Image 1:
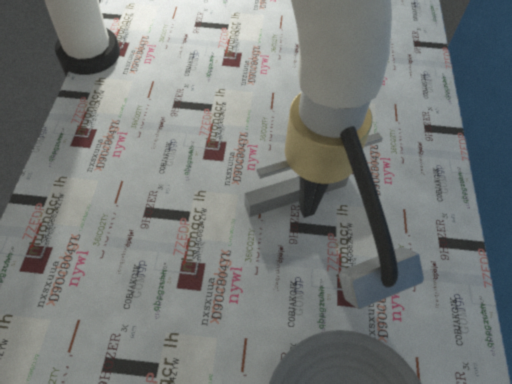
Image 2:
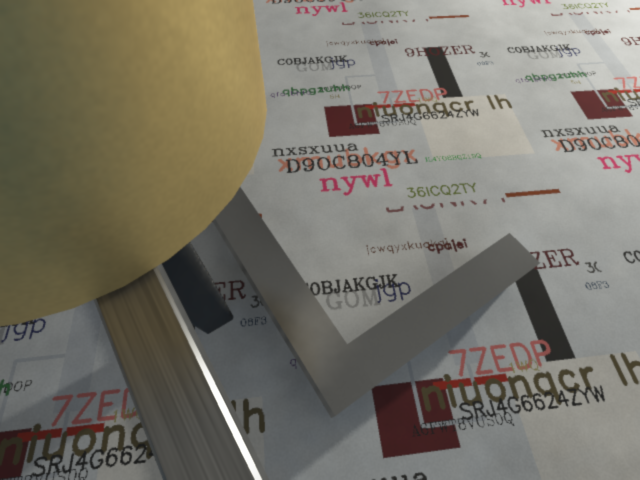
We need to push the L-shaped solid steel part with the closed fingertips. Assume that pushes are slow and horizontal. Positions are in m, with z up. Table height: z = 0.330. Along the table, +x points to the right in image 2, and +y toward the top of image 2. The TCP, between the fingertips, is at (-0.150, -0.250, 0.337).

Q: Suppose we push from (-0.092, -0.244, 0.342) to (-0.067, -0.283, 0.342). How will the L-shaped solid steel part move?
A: It slides along with almost no turn.
